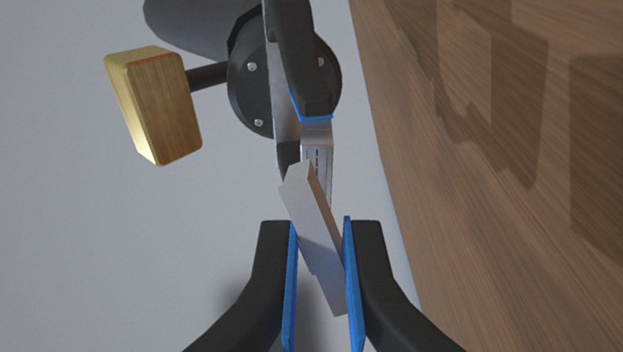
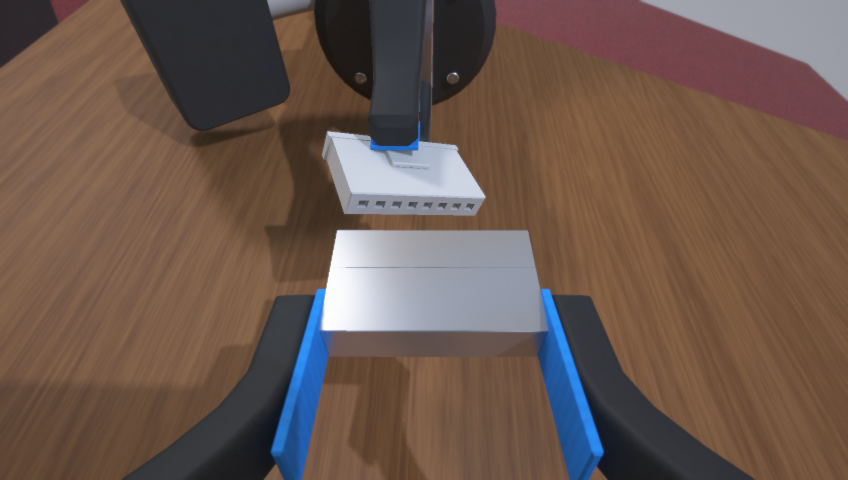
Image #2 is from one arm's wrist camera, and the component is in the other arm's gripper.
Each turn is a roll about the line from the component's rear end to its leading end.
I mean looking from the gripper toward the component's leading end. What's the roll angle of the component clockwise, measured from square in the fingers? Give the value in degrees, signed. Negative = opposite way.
-21
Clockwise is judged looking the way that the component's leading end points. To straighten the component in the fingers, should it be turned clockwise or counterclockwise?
Clockwise
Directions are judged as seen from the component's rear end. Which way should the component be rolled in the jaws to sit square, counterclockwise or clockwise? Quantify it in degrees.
21 degrees clockwise
